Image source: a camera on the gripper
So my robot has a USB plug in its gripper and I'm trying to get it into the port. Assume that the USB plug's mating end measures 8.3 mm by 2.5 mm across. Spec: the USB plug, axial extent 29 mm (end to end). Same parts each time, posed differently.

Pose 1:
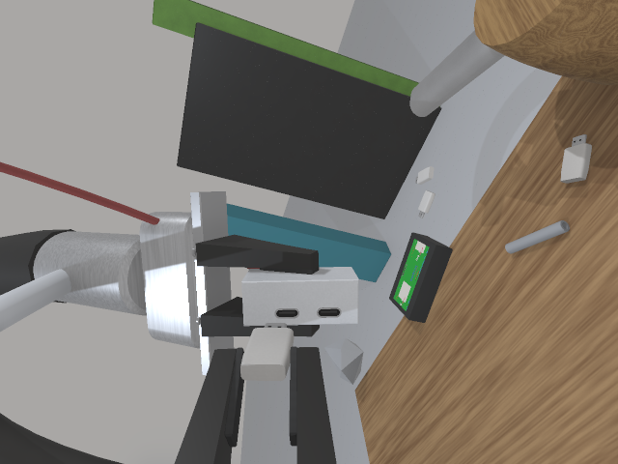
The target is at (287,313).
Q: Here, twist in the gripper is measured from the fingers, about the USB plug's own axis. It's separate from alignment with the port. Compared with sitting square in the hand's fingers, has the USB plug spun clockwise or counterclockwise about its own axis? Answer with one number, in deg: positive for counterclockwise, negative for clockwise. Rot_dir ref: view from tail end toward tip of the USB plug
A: 0

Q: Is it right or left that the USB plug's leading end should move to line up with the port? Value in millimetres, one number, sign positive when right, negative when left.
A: 3.5

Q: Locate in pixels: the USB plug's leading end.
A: (276,325)

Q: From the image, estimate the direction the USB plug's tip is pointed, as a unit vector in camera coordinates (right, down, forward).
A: [0.06, -0.26, 0.96]

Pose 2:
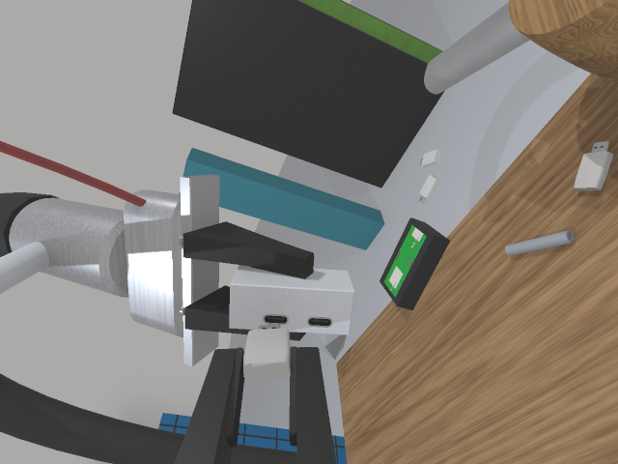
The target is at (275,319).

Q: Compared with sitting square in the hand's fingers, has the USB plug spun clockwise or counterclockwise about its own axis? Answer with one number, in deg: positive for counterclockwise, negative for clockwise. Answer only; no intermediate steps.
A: 0

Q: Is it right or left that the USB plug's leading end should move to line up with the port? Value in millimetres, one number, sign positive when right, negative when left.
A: 1.9

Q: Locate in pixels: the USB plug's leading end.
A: (269,327)

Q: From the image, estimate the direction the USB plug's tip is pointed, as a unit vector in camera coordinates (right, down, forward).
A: [-0.06, -0.21, 0.97]

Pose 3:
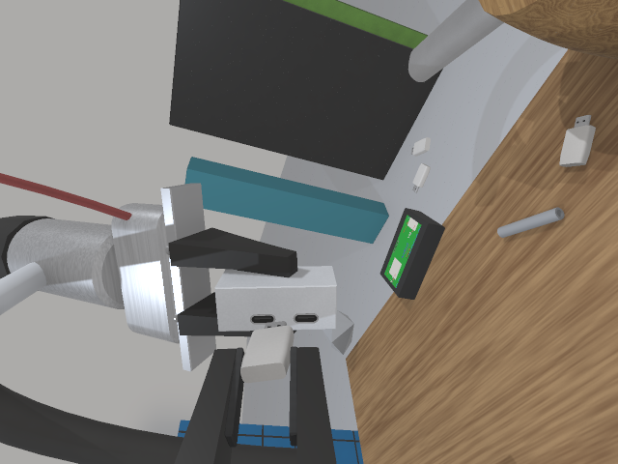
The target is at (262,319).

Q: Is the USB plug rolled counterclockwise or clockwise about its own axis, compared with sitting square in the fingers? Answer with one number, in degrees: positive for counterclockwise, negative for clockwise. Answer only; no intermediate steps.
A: 10

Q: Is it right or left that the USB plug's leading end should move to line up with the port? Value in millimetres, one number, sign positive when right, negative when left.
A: -5.4

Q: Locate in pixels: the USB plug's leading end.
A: (275,324)

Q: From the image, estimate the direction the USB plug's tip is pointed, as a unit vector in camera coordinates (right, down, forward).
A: [0.06, -0.27, 0.96]

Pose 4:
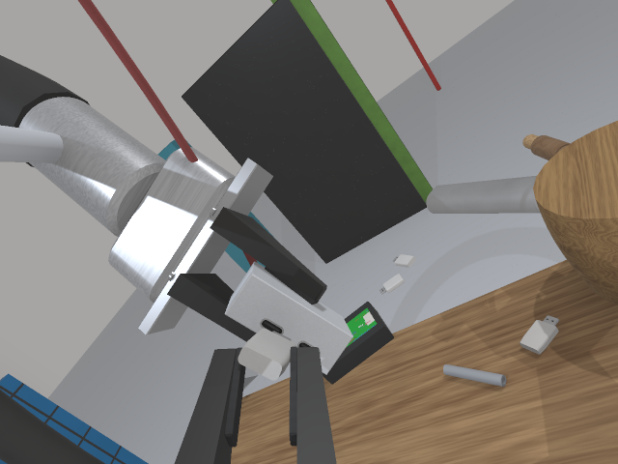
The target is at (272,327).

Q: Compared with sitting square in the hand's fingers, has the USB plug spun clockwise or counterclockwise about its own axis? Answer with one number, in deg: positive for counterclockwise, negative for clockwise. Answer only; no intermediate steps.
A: -24

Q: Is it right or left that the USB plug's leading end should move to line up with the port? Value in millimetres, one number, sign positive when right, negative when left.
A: -3.4

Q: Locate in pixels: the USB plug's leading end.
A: (281,337)

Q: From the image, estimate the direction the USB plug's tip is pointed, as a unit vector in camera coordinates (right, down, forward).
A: [0.16, 0.00, 0.99]

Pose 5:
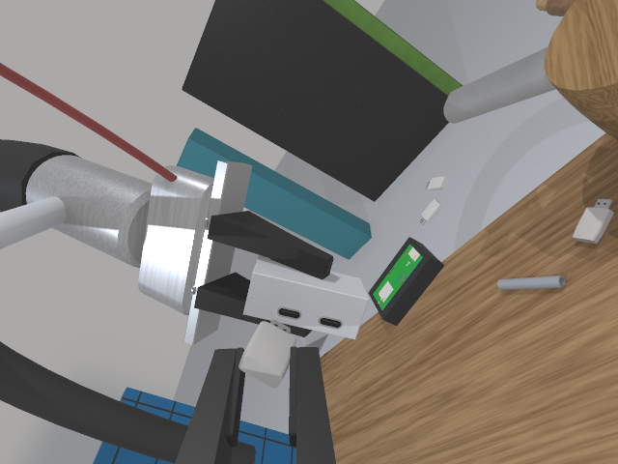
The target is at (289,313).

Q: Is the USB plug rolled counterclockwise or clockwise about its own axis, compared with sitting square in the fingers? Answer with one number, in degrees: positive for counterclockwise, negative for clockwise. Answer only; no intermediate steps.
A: -29

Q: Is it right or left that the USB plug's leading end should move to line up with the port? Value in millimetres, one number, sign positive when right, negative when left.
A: 2.8

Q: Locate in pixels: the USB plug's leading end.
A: (280,325)

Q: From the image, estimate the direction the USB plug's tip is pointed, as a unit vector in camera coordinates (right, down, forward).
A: [0.15, -0.25, 0.96]

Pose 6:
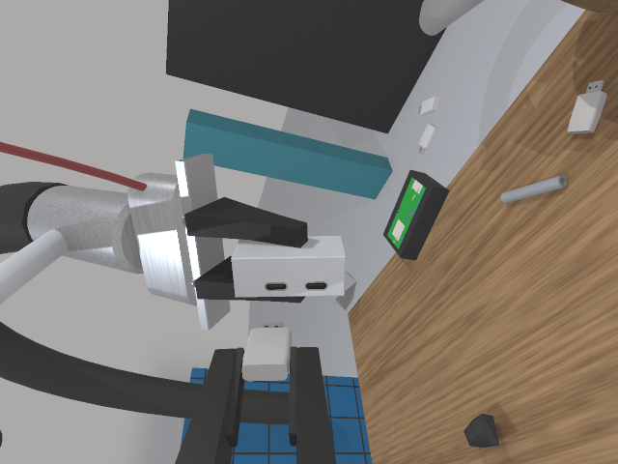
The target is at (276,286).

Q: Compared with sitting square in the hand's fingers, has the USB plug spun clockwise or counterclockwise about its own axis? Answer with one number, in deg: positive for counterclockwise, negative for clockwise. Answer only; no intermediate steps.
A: 0

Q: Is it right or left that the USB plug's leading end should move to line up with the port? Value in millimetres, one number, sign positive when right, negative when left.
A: -0.6

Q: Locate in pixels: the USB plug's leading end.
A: (272,325)

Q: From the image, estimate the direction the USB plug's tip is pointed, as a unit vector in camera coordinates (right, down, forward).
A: [-0.01, -0.26, 0.97]

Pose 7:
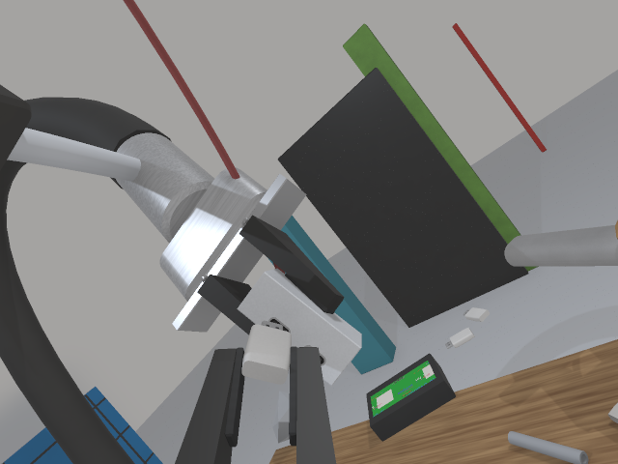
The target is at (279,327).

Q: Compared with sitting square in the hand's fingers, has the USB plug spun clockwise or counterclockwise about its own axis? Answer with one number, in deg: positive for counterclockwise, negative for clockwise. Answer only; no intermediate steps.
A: -17

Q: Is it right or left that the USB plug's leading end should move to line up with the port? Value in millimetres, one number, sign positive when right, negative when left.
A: 1.3

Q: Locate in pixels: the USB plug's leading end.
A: (272,325)

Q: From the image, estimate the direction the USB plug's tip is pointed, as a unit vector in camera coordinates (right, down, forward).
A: [-0.01, -0.26, 0.97]

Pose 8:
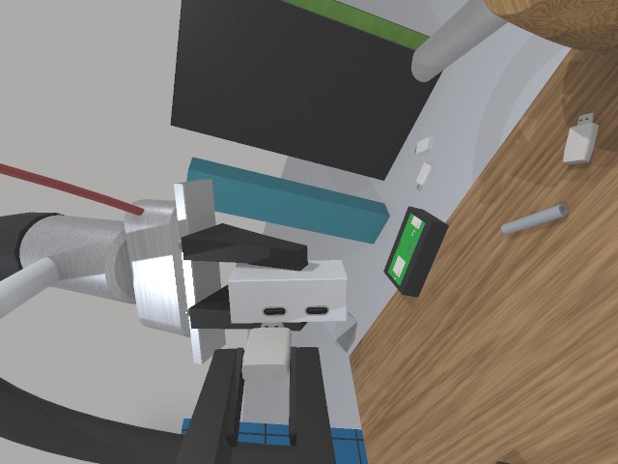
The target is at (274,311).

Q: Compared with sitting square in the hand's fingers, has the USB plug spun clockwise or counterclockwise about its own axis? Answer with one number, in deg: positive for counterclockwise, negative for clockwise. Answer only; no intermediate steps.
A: 0

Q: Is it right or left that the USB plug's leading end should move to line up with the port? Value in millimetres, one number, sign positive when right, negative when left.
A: 0.0

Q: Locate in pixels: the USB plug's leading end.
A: (272,325)

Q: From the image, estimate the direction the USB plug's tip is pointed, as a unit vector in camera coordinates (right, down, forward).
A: [-0.01, -0.26, 0.97]
